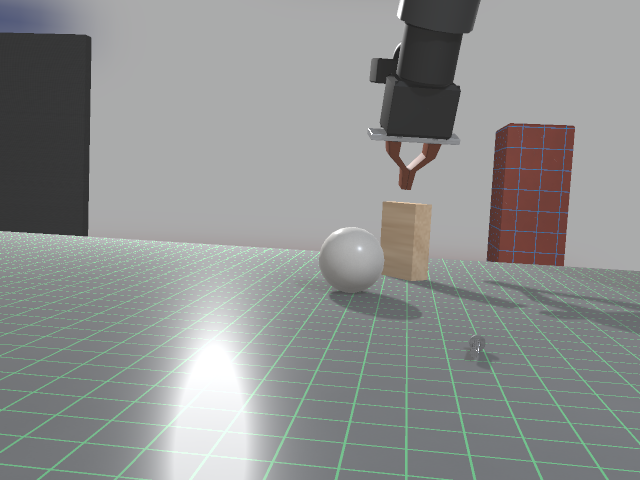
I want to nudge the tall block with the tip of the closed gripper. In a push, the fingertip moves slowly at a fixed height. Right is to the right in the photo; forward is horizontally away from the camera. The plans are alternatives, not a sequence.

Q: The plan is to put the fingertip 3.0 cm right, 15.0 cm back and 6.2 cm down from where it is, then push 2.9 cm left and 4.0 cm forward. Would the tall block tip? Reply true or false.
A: false

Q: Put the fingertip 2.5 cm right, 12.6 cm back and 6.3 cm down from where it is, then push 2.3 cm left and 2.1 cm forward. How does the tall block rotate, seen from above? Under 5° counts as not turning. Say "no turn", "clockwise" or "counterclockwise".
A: no turn

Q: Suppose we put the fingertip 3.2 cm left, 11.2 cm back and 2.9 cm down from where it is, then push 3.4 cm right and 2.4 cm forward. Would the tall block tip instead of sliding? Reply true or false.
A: true

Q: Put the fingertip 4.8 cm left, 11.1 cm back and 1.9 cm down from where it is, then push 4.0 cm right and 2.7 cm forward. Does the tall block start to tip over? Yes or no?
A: Yes

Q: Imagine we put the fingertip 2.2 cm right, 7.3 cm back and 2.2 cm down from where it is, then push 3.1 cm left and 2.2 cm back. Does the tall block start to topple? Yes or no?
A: Yes

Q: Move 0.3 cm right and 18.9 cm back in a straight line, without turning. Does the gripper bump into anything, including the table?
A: No

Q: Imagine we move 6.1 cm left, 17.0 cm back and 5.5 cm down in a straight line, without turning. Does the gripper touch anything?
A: Yes

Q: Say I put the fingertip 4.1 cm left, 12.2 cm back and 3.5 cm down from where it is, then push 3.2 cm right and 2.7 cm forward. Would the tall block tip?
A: Yes

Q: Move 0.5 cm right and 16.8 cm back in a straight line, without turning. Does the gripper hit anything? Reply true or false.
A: false
